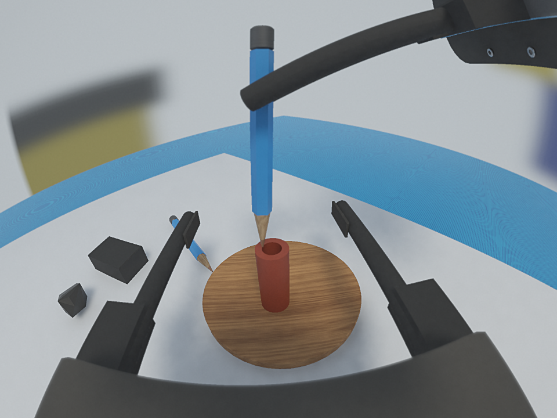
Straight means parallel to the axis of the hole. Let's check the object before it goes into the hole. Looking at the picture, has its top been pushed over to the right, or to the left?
Right

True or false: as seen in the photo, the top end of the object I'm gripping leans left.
False

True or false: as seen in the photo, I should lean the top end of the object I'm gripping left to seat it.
True

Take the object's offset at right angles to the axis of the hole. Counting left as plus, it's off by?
5 mm

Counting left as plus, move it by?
-5 mm

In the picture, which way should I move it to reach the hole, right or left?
right

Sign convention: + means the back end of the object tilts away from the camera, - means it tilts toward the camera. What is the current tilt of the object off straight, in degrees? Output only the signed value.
+3
